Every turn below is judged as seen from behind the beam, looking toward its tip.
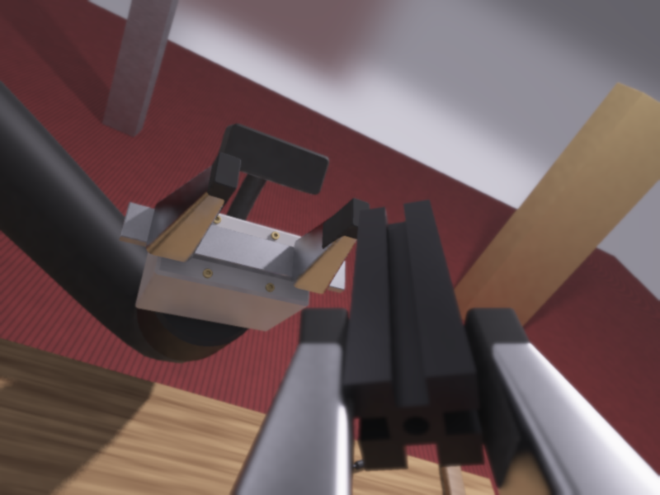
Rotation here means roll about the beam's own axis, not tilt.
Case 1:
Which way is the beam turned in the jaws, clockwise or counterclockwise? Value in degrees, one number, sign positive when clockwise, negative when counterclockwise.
-12
